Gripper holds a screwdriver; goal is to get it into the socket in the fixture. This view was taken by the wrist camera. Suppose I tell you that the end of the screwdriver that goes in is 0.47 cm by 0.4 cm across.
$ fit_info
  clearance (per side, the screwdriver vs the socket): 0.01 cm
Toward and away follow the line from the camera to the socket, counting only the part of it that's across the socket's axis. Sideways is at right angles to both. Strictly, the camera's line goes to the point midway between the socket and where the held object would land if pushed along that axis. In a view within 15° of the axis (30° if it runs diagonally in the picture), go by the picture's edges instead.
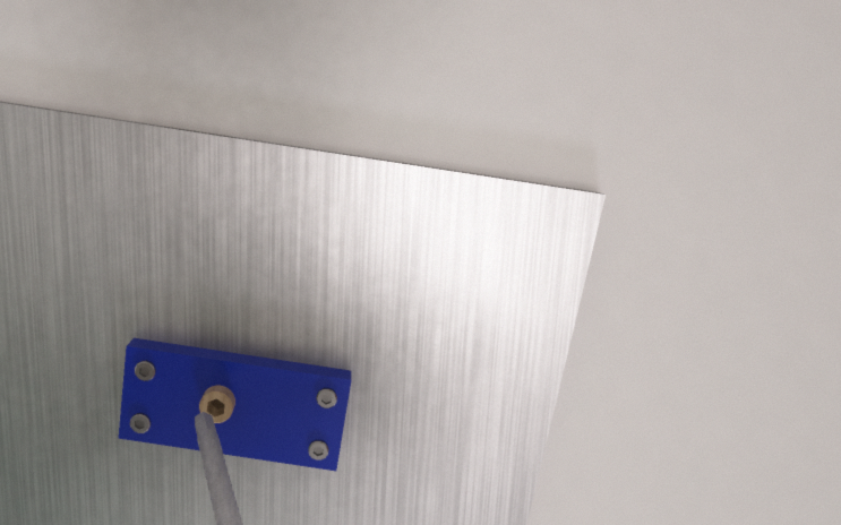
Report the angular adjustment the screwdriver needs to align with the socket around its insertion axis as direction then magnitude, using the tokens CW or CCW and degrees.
CW 9

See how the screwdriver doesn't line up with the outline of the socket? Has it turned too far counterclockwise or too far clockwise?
counterclockwise

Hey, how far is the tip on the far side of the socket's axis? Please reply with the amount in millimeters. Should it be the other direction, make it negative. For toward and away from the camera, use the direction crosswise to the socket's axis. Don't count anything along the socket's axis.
-1.5

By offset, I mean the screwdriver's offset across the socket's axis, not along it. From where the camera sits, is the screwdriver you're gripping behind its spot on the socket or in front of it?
In front

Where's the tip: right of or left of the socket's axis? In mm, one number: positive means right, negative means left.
-1.5

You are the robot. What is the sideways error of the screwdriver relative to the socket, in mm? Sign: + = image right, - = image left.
-1.5 mm

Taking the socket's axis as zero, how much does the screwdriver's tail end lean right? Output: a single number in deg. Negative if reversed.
16

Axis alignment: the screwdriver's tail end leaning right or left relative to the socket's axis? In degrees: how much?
right, 16°

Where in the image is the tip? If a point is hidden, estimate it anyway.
(203, 420)

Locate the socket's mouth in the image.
(215, 407)

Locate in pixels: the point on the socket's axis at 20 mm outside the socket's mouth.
(202, 438)

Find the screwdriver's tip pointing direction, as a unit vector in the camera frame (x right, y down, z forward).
[-0.23, -0.33, 0.92]

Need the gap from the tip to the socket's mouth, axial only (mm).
13.6 mm

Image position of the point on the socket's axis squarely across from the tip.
(206, 428)
